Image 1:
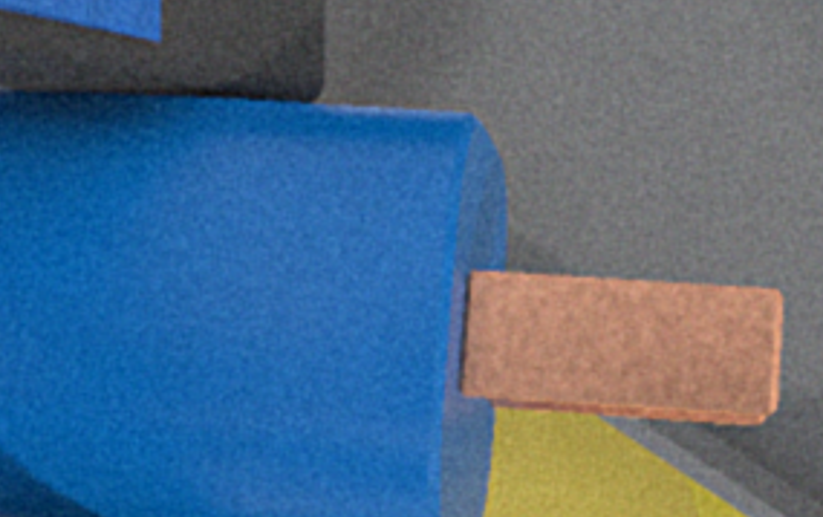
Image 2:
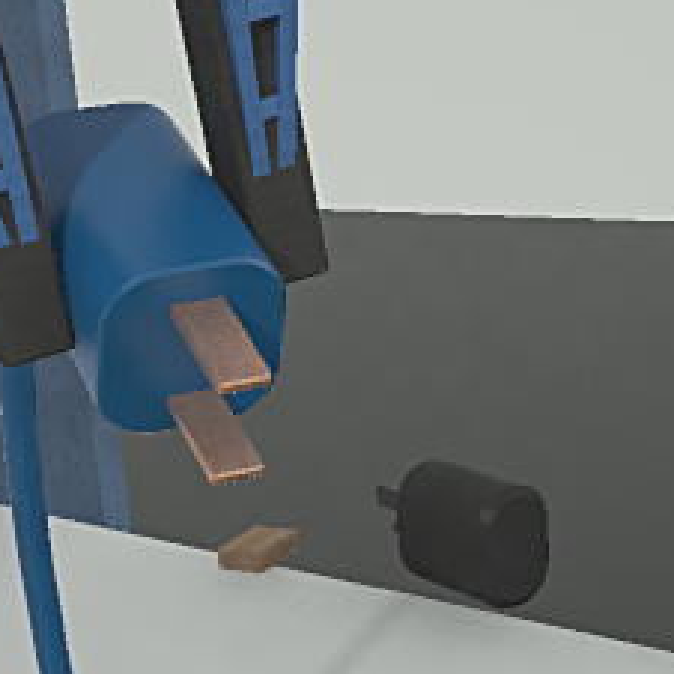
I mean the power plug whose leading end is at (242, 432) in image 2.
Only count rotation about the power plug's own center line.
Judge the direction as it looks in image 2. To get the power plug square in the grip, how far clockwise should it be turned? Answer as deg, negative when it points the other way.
-5.5
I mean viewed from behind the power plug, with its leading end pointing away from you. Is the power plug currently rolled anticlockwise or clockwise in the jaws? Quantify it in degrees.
5.5 degrees anticlockwise
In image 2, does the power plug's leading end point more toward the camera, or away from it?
toward
